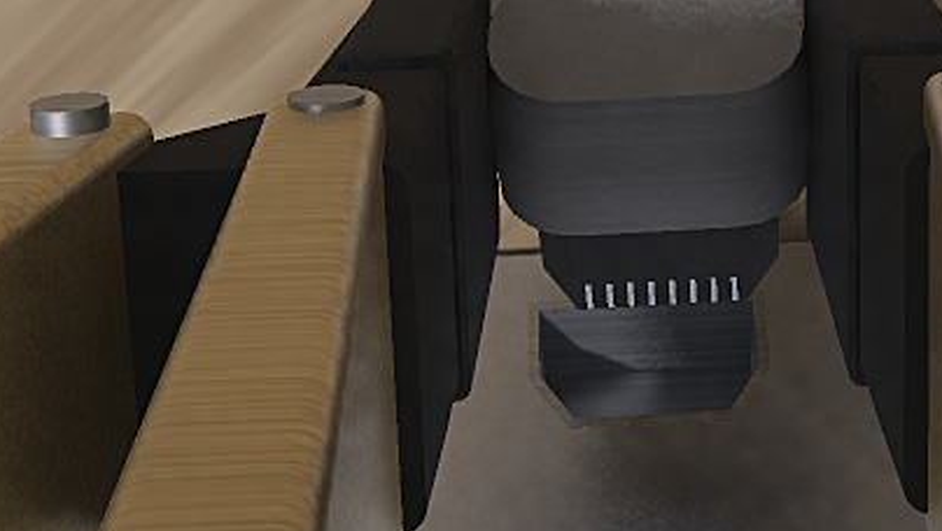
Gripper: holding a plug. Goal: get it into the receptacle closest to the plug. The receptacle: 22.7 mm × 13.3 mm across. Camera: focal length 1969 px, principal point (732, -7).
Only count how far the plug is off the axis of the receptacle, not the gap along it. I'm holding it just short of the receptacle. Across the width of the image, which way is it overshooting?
To the right.
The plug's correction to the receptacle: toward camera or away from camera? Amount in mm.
Away from camera, 4 mm.
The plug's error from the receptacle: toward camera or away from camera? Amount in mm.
Toward camera, 4 mm.
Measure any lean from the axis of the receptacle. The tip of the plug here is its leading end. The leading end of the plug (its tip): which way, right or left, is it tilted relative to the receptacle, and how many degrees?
Right, 2°
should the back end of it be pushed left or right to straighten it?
right
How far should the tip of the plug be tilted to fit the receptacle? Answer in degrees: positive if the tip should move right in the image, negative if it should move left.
-2°
